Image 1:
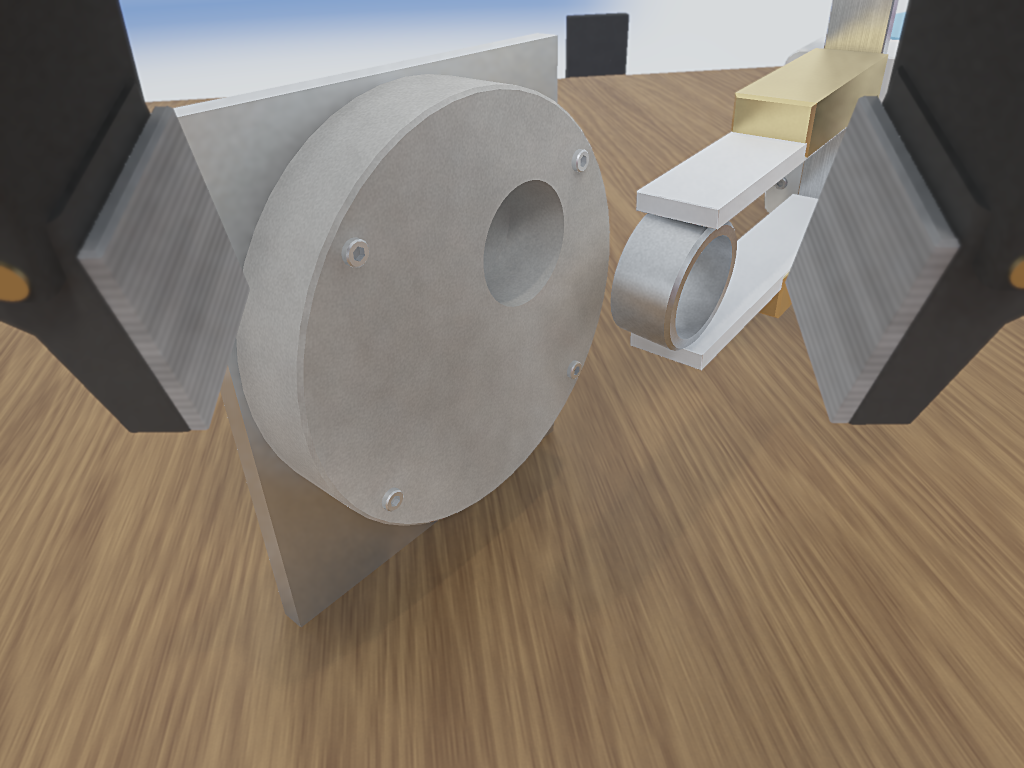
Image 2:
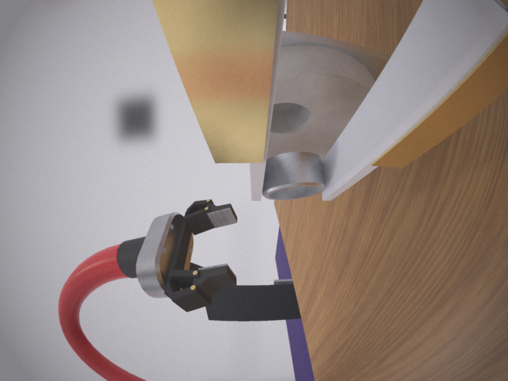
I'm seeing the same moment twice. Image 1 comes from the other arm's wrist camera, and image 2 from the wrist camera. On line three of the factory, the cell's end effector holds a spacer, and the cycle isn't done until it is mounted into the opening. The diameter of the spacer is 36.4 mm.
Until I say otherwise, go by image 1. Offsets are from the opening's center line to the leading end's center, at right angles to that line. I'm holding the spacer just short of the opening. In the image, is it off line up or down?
up

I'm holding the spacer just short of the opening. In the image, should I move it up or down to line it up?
down

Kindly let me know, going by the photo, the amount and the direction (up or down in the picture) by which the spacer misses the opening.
Up, 3.7 mm

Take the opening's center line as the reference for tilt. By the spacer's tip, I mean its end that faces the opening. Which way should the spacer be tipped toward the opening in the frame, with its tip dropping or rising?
dropping

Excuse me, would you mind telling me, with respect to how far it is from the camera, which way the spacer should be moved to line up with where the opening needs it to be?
Nearer the camera

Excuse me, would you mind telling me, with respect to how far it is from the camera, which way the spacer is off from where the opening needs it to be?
Too far from the camera

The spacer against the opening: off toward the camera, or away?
away

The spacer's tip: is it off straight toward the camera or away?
Toward, by 2°.

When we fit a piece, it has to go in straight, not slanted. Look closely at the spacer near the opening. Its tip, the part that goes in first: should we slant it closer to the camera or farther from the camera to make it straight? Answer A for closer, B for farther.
B

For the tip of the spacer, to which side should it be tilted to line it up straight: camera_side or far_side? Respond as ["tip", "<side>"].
["tip", "far_side"]
